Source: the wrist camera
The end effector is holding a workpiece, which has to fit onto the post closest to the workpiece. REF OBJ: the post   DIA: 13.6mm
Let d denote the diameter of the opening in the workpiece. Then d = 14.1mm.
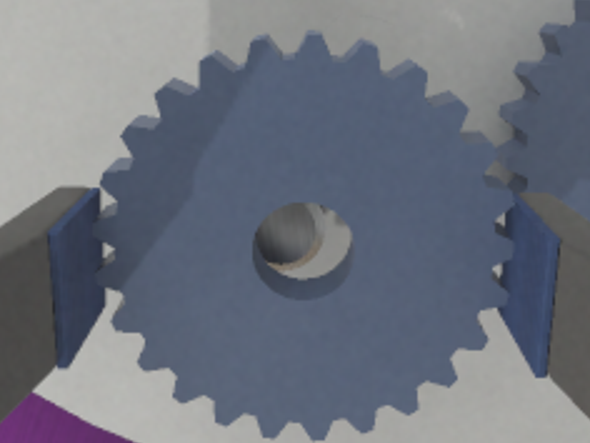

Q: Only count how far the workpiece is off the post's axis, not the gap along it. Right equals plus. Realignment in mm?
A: -3.4 mm
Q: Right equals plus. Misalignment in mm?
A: 3.4 mm
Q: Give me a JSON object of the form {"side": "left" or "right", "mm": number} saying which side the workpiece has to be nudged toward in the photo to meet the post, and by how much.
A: {"side": "left", "mm": 3.4}
